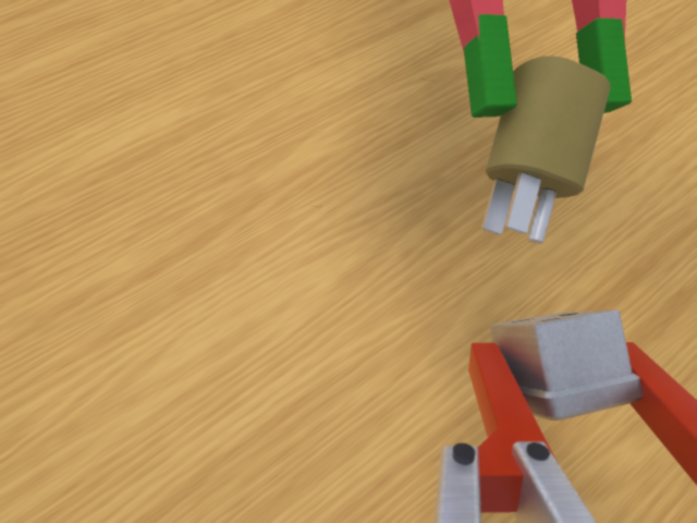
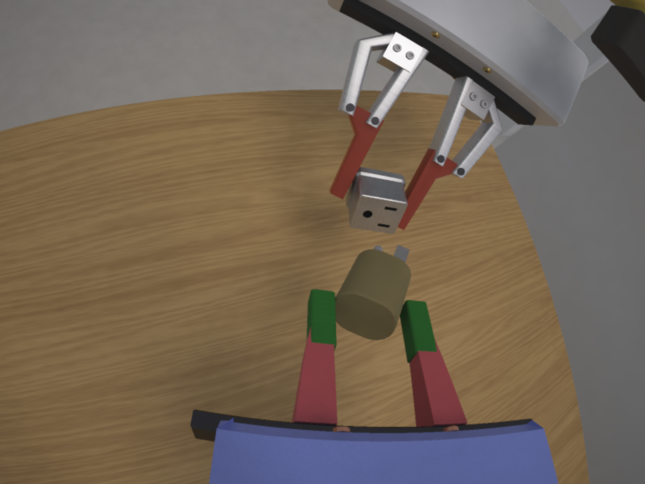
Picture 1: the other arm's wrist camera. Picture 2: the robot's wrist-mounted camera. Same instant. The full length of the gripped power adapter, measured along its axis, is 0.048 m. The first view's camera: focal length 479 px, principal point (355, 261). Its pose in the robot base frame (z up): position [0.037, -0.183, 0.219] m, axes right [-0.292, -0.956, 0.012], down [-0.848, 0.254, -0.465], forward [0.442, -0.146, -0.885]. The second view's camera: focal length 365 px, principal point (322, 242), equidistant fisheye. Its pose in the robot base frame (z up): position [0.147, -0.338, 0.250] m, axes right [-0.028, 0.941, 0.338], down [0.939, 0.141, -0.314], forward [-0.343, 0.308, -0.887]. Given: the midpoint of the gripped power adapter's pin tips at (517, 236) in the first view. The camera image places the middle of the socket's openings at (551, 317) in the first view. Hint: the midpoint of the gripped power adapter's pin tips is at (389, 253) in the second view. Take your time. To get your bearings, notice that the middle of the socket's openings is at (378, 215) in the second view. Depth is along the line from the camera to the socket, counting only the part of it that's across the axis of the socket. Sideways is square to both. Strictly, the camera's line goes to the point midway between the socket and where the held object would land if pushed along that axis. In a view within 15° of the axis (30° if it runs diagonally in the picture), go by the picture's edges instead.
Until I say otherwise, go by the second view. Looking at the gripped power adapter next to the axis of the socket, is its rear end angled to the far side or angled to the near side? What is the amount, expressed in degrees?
18 deg to the near side
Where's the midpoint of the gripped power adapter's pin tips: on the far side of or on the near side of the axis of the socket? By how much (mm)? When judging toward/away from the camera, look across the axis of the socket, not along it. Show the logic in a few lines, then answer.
The second view: tip at (389, 253), socket at (378, 215)
The first view: tip at (517, 236), socket at (551, 317)
Let g be the gap along the axis, d the offset away from the second view's camera, and s the offset to the right in the second view
s ≈ 3.3 mm
In the second view it looks 19.3 mm out along the axis: 0.69 g + 0.73 d - 0.01 s = 19.3
In the first view it looks 24.1 mm out along the axis: 1.0 g + 0.03 d - 0.06 s = 24.1
Solving: g = 24.2 mm, d = 3.6 mm
Final answer: 3.6 mm to the far side
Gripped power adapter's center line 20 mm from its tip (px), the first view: (535, 170)
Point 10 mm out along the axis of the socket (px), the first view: (544, 282)
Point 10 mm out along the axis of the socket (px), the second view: (379, 229)
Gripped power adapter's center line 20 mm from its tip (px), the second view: (380, 277)
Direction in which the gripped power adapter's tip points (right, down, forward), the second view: [0.36, -0.51, 0.78]
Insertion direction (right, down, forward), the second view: [0.02, -0.73, 0.68]
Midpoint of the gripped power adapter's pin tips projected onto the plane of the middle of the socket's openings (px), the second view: (384, 219)
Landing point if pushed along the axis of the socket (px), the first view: (533, 320)
